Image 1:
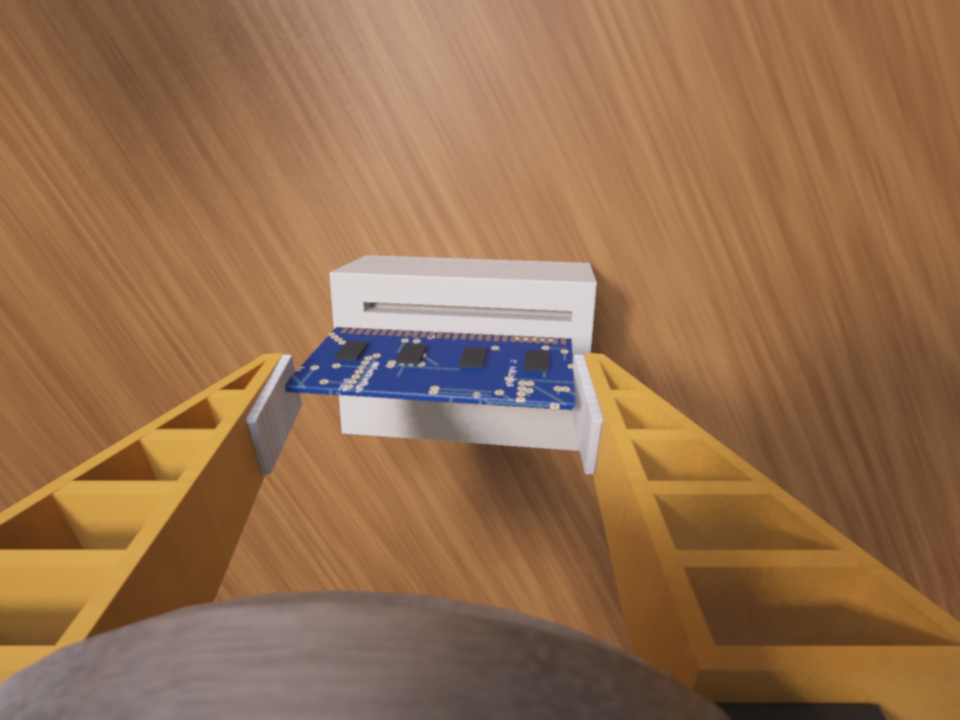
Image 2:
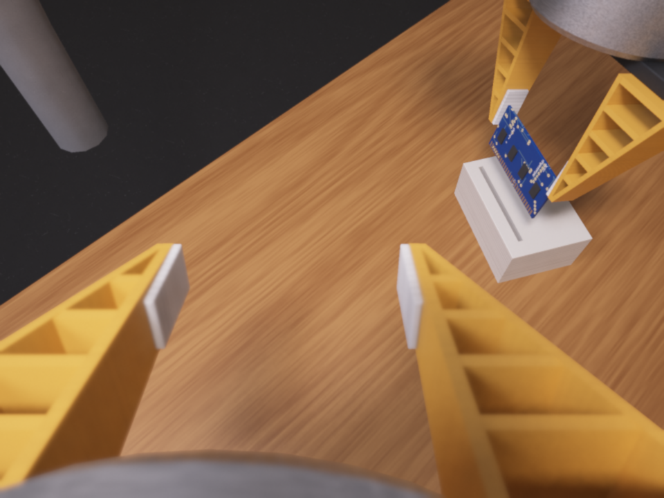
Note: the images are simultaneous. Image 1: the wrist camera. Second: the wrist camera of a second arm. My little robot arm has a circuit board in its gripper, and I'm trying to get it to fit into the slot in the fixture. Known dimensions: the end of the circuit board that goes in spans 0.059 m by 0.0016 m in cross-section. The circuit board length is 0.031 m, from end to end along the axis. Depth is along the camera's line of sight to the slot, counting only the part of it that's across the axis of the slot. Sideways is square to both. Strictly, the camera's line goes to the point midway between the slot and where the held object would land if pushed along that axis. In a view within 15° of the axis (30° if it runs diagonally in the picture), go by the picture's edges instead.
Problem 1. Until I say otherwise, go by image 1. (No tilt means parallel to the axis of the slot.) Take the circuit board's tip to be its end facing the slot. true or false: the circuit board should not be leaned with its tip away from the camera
false
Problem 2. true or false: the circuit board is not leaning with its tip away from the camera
true
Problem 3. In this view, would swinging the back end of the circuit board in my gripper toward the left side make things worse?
No
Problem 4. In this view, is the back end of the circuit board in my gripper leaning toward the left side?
No
